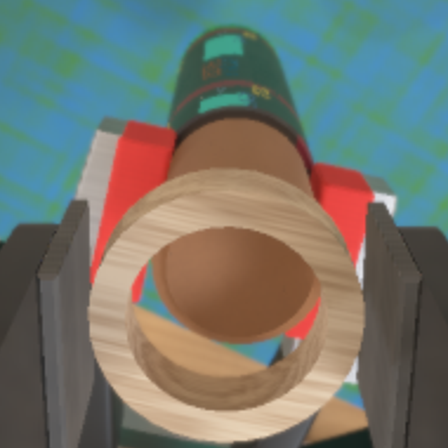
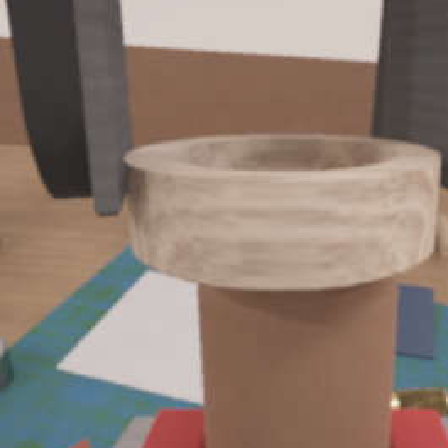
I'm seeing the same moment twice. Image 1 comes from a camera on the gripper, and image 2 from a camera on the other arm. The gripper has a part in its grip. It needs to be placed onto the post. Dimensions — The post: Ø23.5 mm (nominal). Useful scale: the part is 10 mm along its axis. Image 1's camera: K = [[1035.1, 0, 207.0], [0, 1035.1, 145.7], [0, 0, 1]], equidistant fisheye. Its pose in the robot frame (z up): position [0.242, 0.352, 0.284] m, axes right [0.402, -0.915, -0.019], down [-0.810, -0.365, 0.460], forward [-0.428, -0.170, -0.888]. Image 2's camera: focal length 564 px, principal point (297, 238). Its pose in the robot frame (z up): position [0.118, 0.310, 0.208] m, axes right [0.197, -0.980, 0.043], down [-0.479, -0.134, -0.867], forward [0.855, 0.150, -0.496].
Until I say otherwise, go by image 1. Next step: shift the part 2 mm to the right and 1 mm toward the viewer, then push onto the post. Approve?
Yes. It's already straight, so go ahead.
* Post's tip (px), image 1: (240, 269)
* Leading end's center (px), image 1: (226, 292)
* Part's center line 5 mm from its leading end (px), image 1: (226, 307)
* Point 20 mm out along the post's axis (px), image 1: (243, 333)
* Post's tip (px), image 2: (297, 266)
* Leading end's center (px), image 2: (284, 236)
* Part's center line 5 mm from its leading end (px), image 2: (283, 192)
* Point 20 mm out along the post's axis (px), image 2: (297, 90)
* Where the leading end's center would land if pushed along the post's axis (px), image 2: (284, 271)
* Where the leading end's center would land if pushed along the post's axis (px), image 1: (226, 279)
